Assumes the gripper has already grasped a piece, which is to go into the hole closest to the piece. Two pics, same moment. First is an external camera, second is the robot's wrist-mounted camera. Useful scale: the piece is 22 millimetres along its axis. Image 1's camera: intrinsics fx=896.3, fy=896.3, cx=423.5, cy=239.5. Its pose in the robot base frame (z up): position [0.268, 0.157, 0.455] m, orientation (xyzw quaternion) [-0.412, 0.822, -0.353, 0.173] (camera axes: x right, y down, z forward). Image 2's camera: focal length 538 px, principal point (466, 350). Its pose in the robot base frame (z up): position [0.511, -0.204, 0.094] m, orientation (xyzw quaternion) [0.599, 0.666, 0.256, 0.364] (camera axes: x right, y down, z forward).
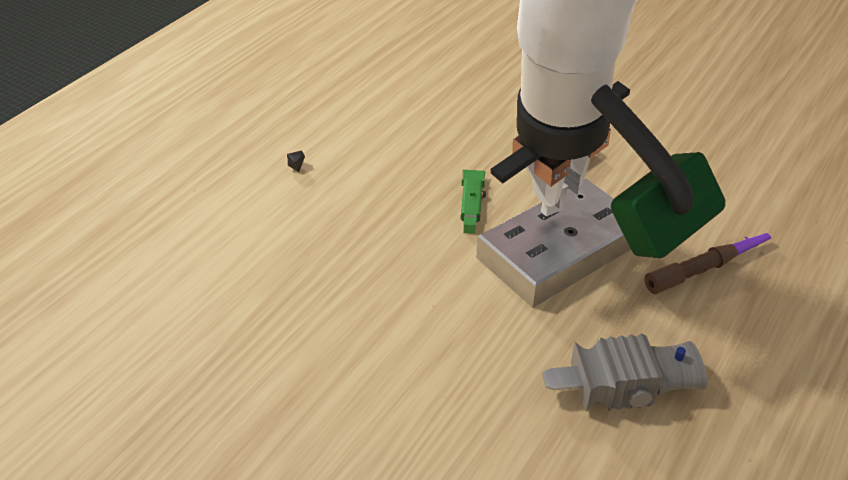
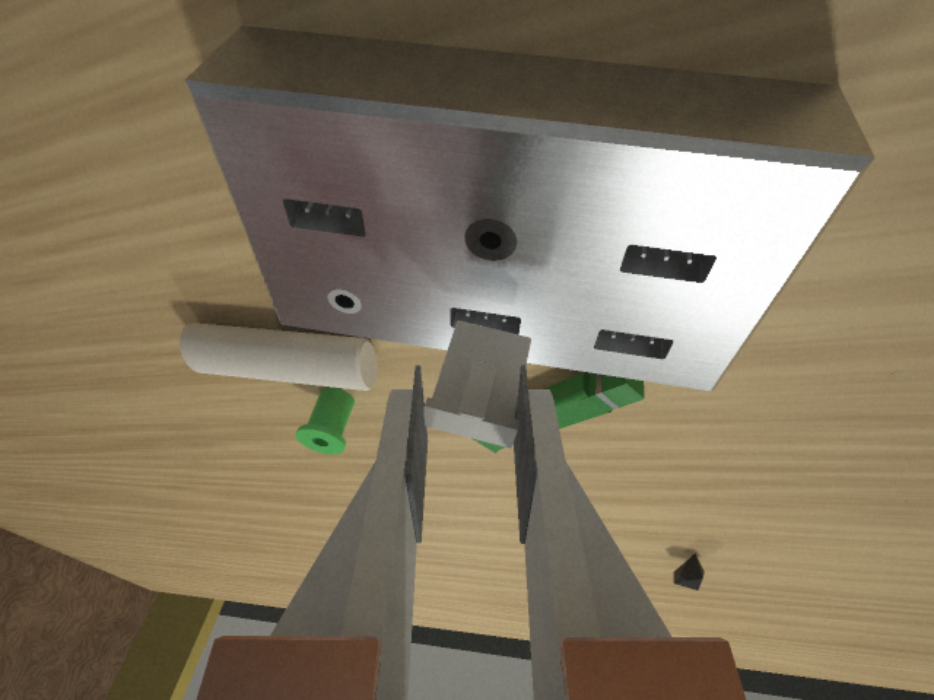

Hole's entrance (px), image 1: (548, 213)
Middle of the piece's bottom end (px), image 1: (551, 210)
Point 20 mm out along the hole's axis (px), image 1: (551, 193)
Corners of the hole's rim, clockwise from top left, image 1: (536, 215), (552, 207), (559, 212), (543, 220)
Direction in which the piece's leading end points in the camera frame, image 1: [-0.05, 0.74, 0.67]
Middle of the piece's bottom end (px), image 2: (492, 338)
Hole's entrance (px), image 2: (484, 322)
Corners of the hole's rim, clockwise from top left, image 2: (450, 307), (521, 317), (518, 337), (450, 327)
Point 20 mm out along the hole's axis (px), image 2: (469, 396)
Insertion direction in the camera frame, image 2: [0.18, -0.78, 0.60]
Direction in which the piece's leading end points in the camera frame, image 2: [0.23, -0.76, 0.60]
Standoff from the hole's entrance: 8.4 mm
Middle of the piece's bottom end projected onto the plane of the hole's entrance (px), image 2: (498, 308)
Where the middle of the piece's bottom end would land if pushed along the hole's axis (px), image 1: (550, 219)

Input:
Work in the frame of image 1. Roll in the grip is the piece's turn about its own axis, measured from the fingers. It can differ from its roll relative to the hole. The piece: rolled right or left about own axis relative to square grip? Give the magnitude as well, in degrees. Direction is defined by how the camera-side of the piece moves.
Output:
Left, 6.0°

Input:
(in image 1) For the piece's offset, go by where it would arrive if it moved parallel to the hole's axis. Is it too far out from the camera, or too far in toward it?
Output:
Too far in toward the camera, 5.6 mm.

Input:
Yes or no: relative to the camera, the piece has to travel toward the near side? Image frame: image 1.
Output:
No

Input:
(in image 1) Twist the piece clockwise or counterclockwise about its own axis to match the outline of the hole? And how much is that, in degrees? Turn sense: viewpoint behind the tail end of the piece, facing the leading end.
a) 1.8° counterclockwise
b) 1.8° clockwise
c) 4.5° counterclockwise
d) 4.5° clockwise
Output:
c

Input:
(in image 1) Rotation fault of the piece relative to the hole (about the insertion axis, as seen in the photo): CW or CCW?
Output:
CW

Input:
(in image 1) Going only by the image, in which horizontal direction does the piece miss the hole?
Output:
Rightward

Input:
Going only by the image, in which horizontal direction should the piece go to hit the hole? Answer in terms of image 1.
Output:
Leftward

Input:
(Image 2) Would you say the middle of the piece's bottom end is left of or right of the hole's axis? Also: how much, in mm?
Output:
Right, 2.2 mm

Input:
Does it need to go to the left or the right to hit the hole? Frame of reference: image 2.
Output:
left
